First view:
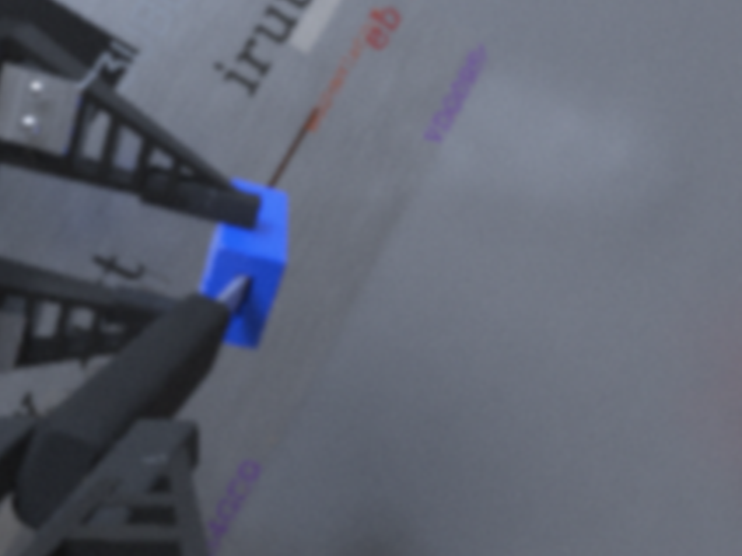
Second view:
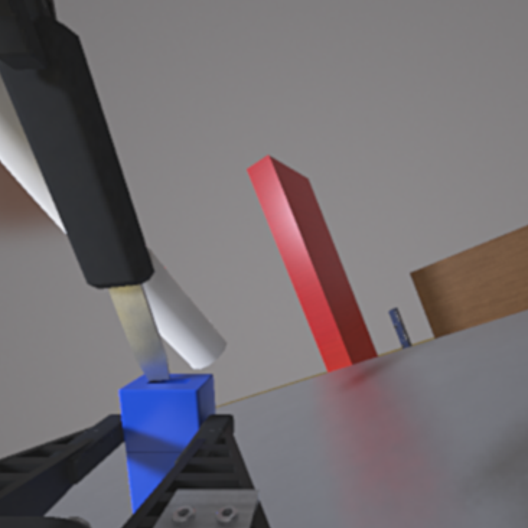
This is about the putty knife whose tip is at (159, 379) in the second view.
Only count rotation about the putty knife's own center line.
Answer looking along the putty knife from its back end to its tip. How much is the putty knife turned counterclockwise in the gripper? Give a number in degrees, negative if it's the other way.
-22

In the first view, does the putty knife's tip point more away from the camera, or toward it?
Away

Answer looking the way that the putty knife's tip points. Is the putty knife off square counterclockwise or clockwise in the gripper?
Clockwise

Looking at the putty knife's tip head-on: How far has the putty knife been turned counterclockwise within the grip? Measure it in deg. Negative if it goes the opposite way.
22

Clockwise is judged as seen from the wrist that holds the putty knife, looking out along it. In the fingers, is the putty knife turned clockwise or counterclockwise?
Clockwise
